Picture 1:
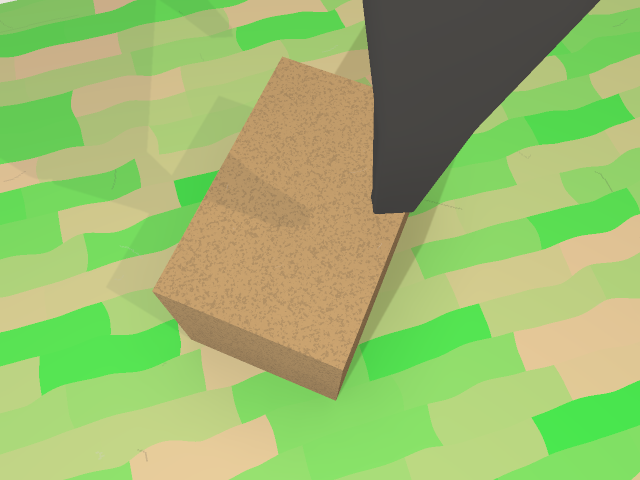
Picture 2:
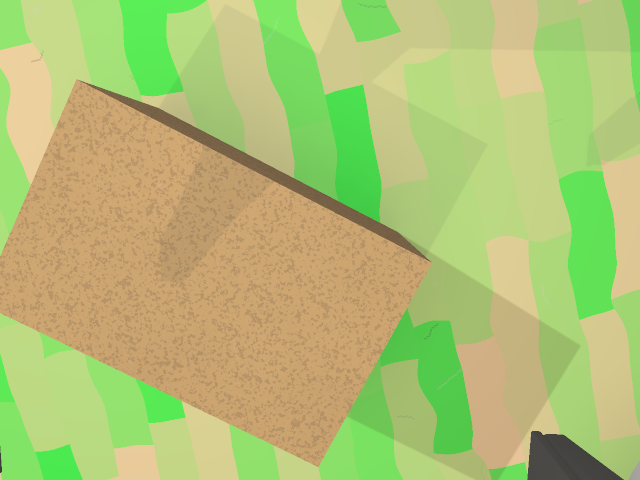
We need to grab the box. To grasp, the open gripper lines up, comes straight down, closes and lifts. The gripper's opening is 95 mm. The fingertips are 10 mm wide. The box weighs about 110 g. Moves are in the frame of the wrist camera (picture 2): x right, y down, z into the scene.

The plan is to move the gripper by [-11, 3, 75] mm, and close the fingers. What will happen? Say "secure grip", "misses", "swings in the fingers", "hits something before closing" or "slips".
slips
